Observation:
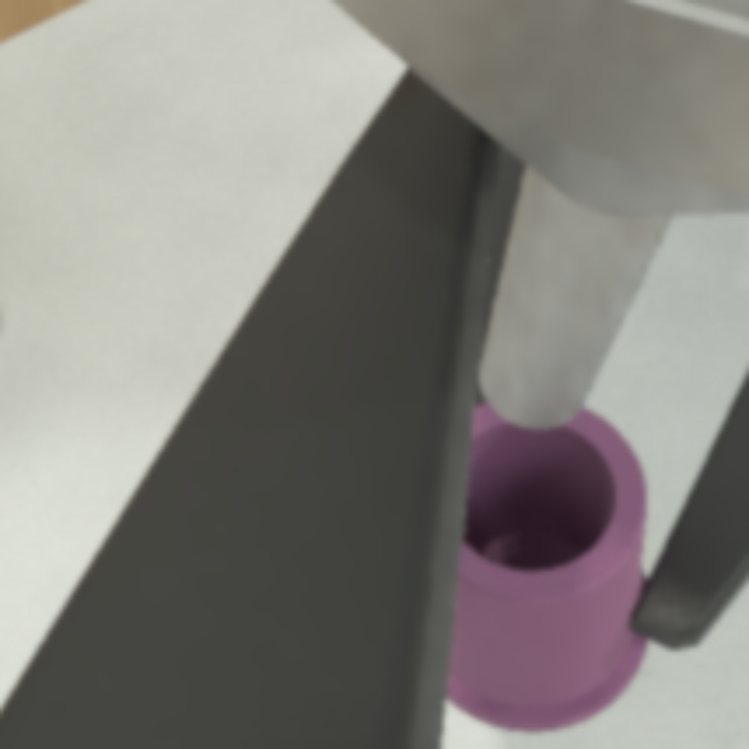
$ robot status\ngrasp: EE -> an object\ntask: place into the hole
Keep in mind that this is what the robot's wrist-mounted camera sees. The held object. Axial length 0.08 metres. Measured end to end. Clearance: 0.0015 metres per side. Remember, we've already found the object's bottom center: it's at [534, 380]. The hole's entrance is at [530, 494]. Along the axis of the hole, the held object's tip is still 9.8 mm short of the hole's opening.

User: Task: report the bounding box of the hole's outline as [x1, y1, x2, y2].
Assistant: [445, 419, 615, 571]
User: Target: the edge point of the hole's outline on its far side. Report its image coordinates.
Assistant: [531, 419]
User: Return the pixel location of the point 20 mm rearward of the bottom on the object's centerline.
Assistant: [582, 242]
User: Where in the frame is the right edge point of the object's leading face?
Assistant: [588, 385]
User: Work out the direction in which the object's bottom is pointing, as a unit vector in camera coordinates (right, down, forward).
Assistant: [-0.13, 0.55, 0.82]
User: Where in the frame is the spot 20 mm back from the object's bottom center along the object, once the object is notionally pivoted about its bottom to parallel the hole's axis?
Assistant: [535, 241]
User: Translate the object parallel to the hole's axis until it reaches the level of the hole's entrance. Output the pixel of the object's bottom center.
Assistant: [534, 438]
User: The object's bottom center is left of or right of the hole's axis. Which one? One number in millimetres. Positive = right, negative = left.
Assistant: 0
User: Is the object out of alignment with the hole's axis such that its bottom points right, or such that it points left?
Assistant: Left
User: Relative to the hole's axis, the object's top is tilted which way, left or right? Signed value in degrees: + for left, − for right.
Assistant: -10.0
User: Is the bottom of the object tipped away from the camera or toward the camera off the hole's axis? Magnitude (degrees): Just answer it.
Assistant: 0.5 degrees toward
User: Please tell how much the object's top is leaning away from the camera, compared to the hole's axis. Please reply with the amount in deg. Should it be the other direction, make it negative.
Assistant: 0.5
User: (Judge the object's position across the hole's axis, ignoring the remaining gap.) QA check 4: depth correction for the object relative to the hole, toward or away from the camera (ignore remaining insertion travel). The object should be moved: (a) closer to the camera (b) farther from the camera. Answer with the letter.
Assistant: a
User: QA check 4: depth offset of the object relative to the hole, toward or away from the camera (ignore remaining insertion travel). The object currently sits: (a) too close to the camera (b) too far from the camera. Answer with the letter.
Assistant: b
